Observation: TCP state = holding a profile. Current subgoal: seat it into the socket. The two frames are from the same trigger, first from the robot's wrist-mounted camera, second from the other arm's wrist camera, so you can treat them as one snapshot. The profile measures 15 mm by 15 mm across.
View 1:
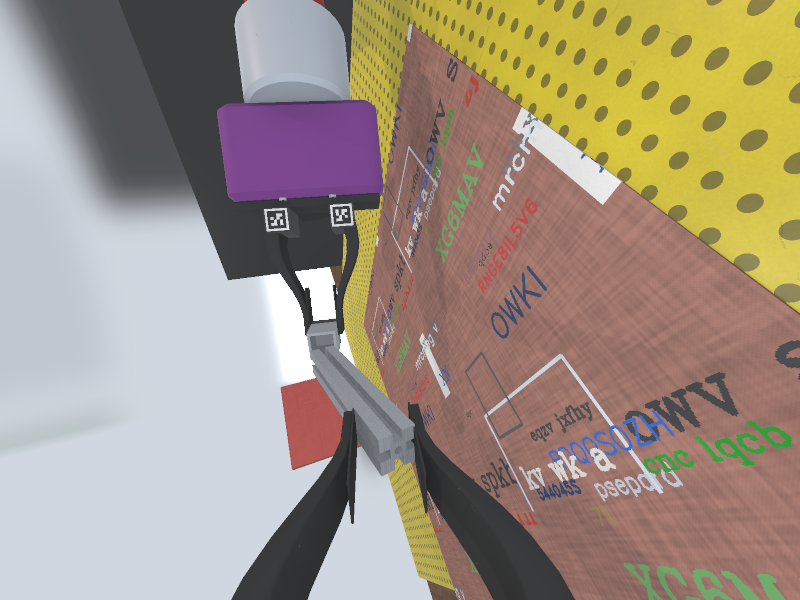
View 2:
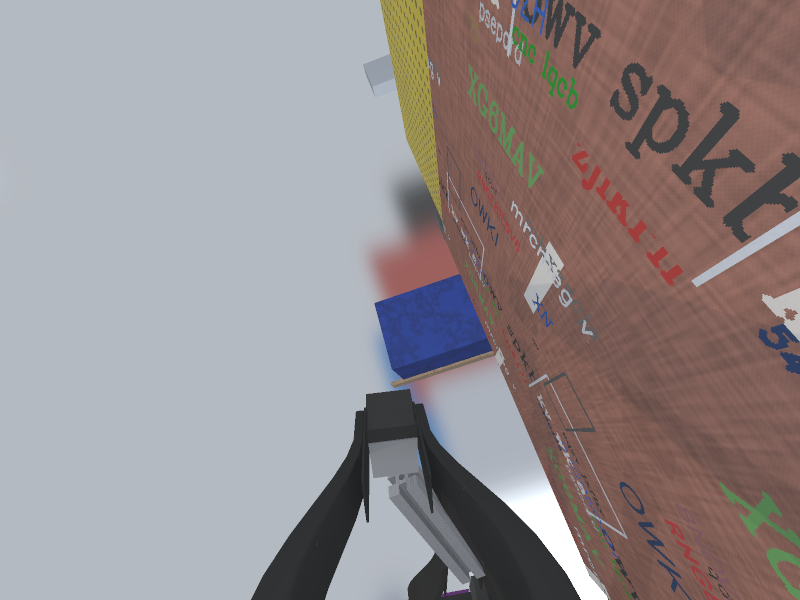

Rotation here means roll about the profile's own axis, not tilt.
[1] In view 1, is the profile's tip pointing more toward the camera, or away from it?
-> away
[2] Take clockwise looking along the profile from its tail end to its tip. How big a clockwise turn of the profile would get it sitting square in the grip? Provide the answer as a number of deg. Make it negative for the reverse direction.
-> 0.4
